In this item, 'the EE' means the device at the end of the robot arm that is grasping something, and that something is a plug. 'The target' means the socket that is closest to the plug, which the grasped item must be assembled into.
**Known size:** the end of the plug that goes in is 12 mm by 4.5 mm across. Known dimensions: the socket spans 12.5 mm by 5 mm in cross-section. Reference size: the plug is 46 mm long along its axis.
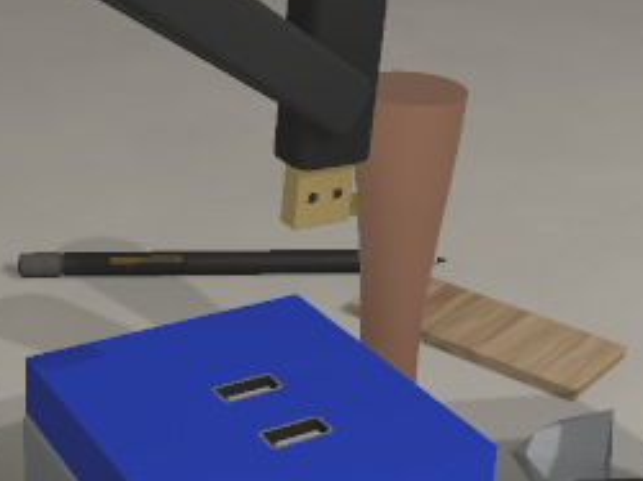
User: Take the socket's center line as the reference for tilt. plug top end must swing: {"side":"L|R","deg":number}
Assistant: {"side":"L","deg":2.3}
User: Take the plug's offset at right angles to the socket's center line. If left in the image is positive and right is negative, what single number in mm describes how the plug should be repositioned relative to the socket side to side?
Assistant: +1 mm
